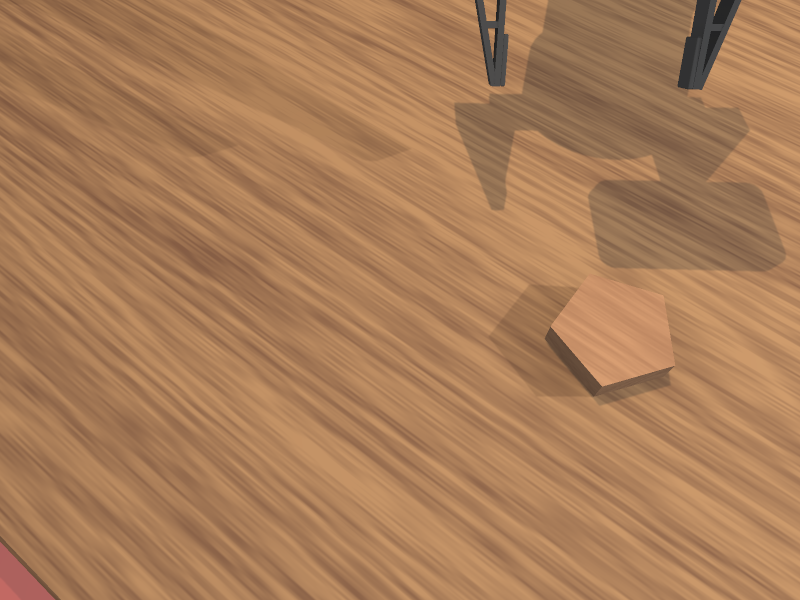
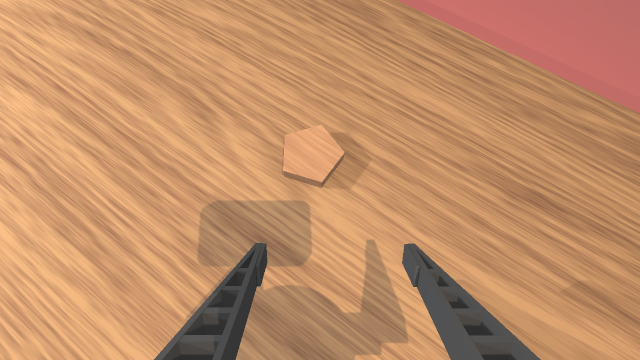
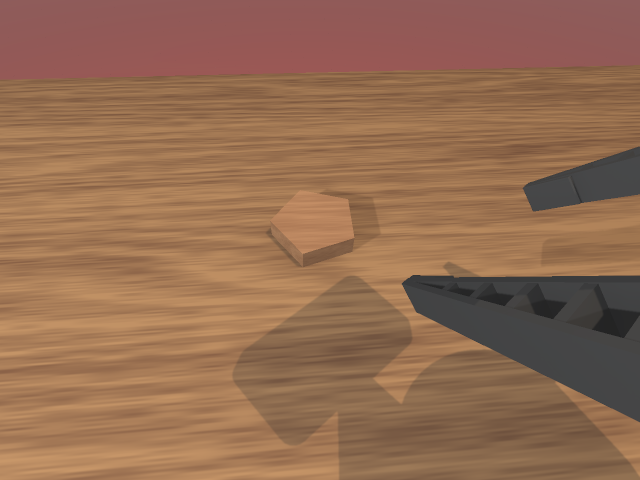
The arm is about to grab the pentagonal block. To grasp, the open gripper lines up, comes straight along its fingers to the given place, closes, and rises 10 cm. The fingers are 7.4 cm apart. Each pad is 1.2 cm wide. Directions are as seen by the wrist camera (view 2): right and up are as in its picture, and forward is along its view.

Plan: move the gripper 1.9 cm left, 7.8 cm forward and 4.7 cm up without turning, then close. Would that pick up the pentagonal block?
Yes.
